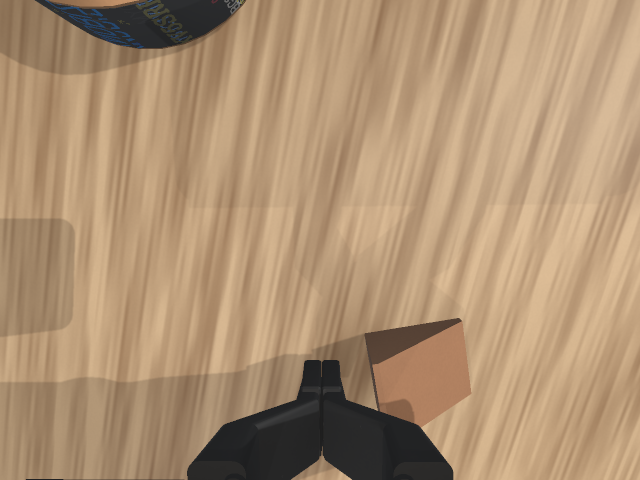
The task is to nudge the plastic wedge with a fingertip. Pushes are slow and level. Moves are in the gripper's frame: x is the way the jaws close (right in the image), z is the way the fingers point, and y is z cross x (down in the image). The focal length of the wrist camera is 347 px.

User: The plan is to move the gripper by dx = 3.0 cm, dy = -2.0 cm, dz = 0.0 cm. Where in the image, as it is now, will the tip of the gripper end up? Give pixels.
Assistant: (408, 336)

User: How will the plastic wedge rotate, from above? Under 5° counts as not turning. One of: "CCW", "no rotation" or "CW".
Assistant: CW
